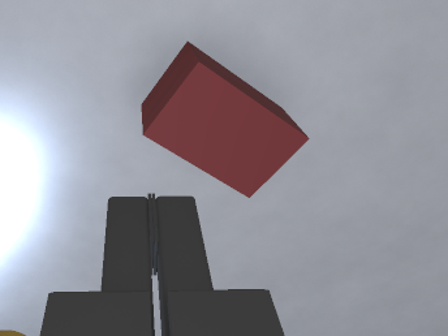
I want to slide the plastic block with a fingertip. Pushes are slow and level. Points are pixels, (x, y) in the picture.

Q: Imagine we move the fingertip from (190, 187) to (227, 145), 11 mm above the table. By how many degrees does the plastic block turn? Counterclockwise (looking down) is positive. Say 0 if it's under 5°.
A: 25
